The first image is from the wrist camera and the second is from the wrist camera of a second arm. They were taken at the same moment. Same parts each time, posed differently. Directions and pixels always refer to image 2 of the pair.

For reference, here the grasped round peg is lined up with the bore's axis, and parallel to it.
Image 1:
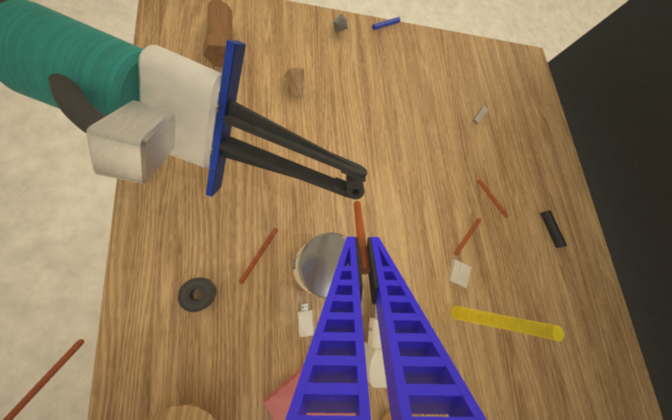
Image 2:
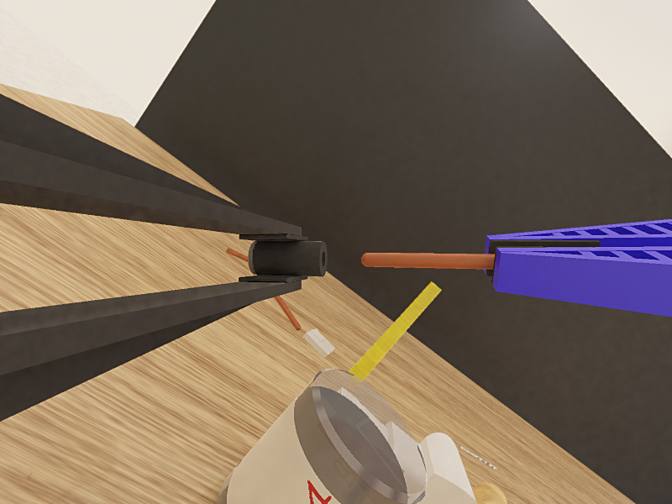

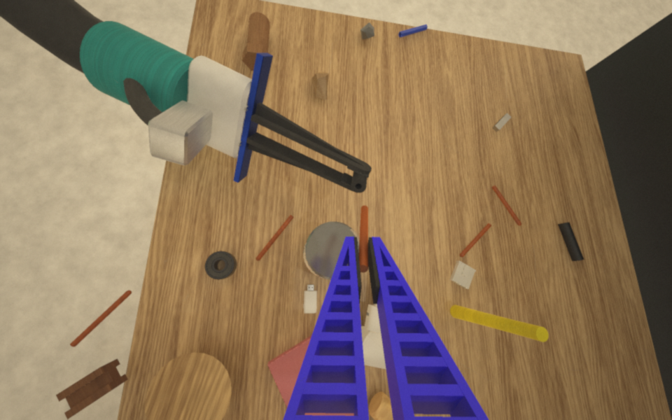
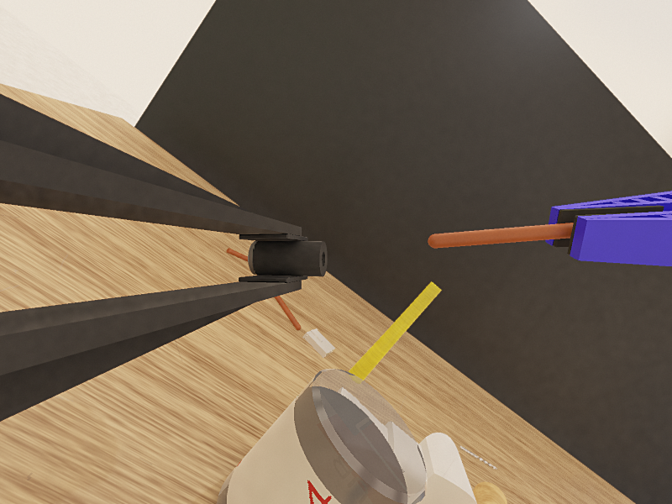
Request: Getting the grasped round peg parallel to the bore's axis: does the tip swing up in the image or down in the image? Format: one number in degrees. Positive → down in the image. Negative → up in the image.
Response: -5
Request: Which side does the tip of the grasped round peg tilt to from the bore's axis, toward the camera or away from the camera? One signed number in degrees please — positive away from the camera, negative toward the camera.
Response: 0
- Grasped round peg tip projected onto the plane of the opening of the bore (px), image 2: [326, 241]
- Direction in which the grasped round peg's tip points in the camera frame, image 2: [-0.98, 0.08, 0.19]
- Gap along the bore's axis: 39.6 mm

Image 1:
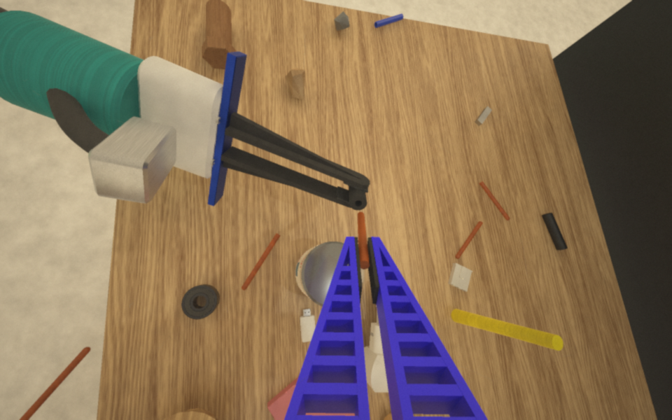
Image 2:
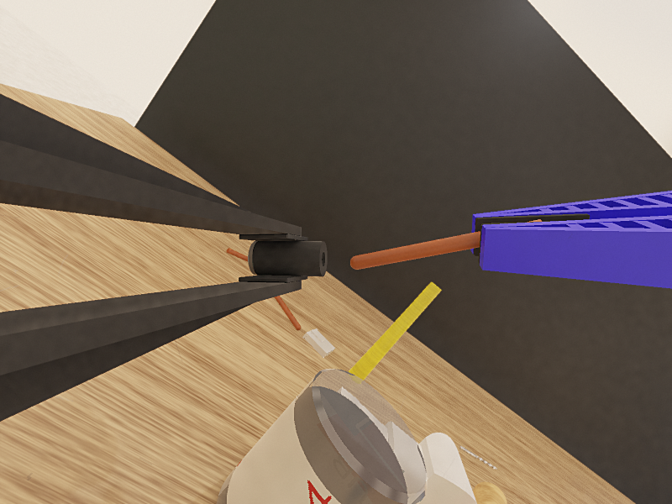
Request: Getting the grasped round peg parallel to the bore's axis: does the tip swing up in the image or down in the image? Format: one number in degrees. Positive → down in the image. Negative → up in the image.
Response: -11
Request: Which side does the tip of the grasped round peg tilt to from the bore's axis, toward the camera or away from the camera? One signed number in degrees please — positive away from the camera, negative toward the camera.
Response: 9
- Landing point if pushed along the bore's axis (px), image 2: [324, 263]
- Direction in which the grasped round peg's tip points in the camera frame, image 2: [-0.93, 0.19, 0.31]
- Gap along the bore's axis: 10.3 mm

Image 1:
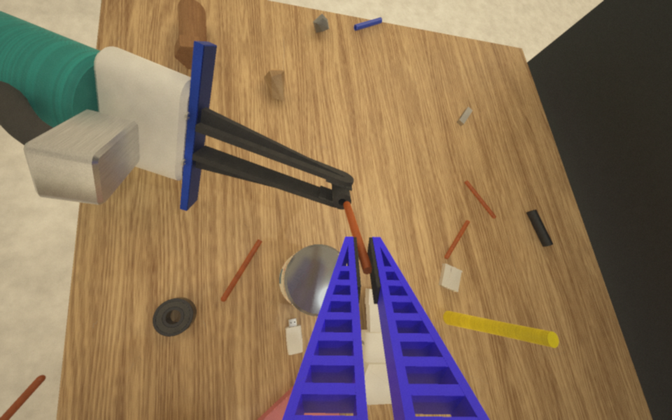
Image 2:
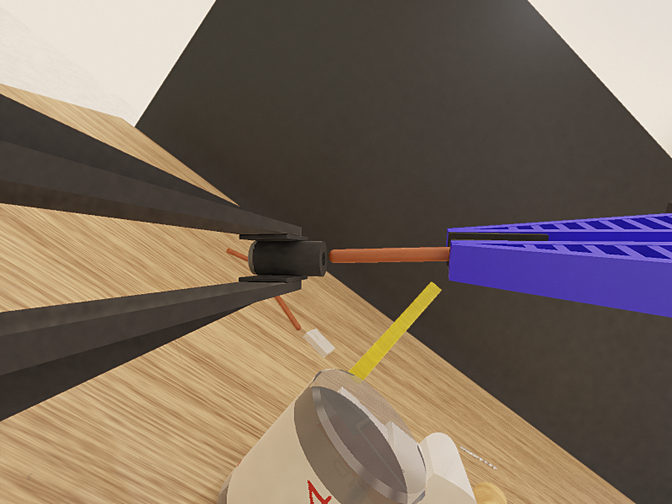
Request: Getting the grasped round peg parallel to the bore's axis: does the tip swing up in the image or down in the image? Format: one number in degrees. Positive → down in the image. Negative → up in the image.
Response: -2
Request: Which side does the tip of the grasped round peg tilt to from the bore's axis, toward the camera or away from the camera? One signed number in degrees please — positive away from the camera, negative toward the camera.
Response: -5
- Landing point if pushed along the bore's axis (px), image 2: [325, 256]
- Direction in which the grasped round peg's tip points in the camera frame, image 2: [-0.99, 0.02, 0.10]
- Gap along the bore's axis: 1.4 mm

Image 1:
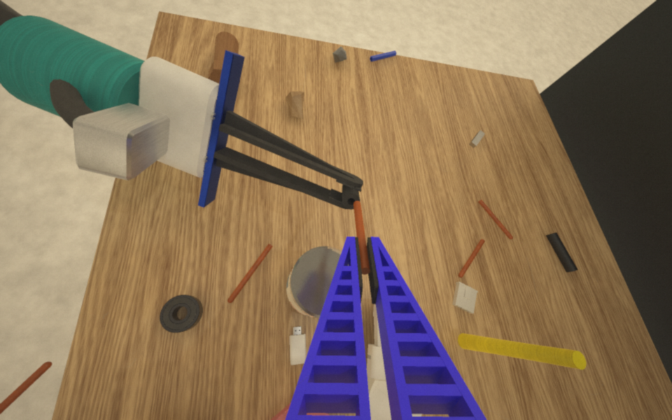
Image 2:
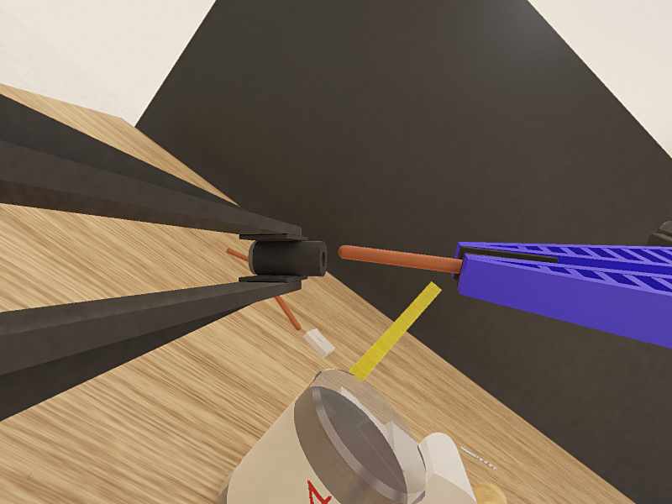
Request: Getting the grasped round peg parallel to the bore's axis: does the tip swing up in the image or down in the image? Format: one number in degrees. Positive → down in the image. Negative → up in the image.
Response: 6
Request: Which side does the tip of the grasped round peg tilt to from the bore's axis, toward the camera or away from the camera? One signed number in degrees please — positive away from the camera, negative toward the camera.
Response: -3
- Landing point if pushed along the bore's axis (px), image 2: [325, 250]
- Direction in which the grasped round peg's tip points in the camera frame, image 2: [-0.98, -0.13, 0.12]
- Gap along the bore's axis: 5.3 mm

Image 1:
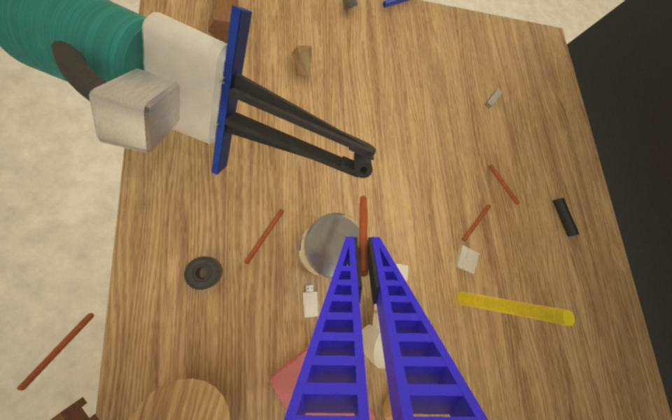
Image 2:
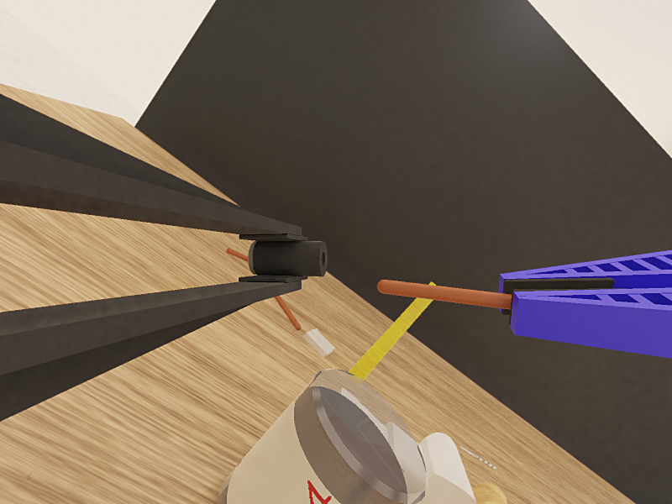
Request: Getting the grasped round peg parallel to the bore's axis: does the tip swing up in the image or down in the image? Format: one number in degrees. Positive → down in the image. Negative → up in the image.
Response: 5
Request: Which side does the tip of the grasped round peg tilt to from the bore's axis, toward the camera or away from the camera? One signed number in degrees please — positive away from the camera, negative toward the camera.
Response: 1
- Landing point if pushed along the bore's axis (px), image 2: [325, 284]
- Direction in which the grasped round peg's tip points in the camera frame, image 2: [-0.97, -0.10, 0.21]
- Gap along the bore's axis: 20.7 mm
